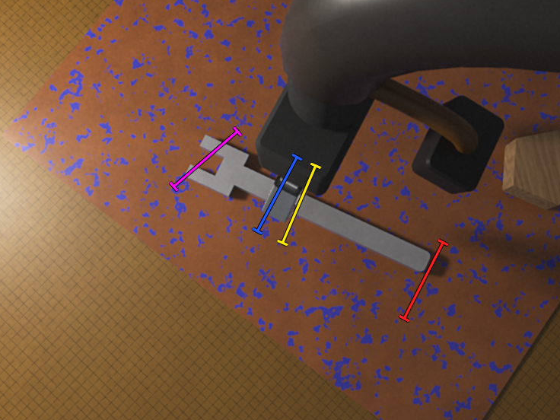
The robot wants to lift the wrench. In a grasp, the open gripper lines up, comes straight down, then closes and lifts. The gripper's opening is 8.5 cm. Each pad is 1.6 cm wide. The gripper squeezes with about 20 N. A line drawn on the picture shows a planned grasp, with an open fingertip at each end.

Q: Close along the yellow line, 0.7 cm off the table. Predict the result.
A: It's held firmly, and lifts cleanly.
